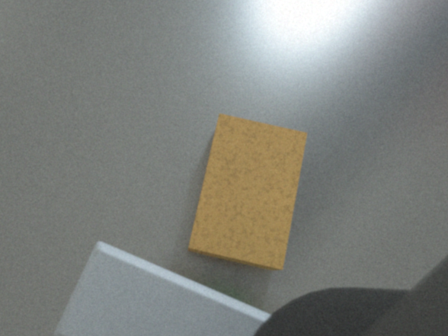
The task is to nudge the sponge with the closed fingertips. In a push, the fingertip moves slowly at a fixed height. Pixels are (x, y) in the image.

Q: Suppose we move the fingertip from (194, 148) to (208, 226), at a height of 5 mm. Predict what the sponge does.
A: It slides, and turns counterclockwise by about 10° (seen from above).
